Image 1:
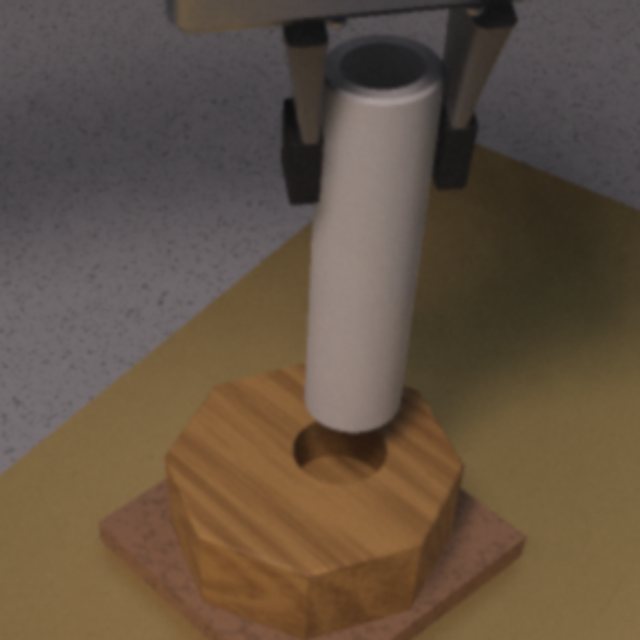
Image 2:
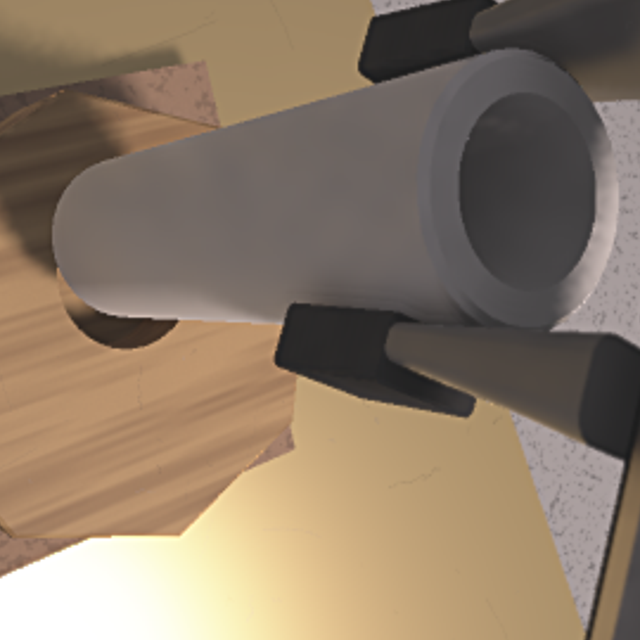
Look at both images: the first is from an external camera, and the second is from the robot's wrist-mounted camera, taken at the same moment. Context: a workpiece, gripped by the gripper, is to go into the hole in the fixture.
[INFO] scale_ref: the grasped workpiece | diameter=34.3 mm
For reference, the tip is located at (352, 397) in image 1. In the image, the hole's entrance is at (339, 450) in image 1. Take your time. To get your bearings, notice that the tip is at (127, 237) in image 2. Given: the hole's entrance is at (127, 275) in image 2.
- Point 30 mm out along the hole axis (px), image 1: (344, 384)
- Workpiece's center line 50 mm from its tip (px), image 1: (363, 274)
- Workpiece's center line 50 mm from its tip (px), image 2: (249, 224)
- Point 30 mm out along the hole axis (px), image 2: (188, 273)
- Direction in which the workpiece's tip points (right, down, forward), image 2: [-0.54, -0.01, 0.84]
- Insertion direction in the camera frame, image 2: [-0.54, -0.02, 0.84]
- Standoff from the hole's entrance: 15.3 mm
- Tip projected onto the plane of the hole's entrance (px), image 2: (99, 240)
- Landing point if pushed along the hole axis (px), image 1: (349, 430)
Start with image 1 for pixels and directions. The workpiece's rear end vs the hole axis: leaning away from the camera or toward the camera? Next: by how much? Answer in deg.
Away, 0.1°
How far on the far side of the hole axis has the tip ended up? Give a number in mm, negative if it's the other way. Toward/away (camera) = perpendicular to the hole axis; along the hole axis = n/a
10.2
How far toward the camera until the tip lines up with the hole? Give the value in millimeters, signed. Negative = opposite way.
10.2
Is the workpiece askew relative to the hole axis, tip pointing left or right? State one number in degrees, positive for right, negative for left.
-0.3
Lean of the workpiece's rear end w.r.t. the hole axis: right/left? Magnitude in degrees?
Right, 0.3°
